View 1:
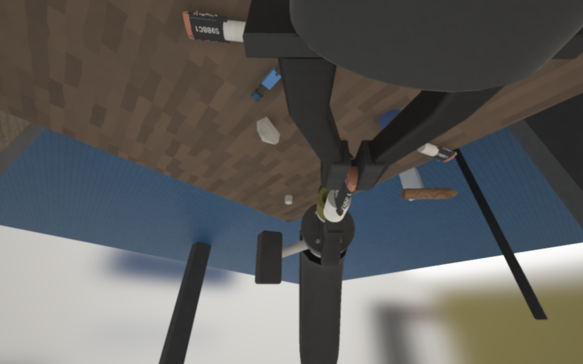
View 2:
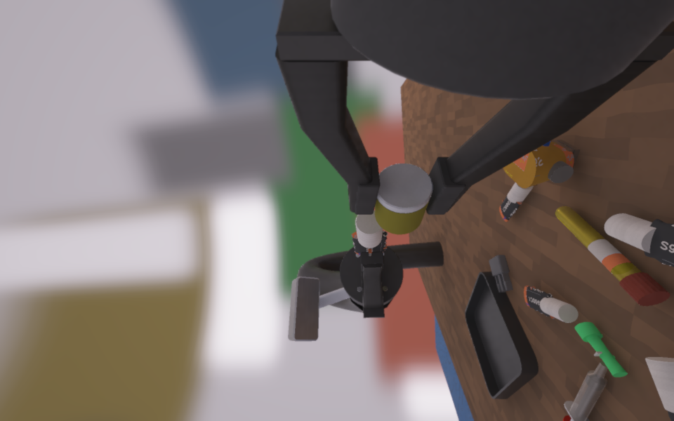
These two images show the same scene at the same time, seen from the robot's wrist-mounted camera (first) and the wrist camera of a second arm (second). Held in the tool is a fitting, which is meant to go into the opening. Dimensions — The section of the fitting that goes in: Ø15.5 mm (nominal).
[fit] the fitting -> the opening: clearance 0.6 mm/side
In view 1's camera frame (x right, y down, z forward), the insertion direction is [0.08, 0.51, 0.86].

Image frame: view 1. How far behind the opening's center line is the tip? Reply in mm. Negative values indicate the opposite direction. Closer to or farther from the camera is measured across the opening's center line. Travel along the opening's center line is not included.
-15
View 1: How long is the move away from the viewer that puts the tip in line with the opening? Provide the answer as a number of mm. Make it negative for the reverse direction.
15
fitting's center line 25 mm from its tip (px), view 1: (339, 197)
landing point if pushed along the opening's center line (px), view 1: (333, 215)
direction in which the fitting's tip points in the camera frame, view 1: [0.00, 0.51, 0.86]
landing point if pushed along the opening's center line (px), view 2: (369, 216)
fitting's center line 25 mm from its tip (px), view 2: (369, 236)
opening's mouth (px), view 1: (332, 198)
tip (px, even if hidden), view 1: (333, 212)
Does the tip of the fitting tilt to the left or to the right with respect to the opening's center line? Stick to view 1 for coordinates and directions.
left
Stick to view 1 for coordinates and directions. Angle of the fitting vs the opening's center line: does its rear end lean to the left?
no
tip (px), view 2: (369, 221)
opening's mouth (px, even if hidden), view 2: (398, 213)
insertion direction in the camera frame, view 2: [-0.11, -0.49, -0.87]
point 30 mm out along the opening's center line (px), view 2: (394, 236)
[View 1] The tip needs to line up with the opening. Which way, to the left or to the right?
left
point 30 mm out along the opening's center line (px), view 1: (335, 178)
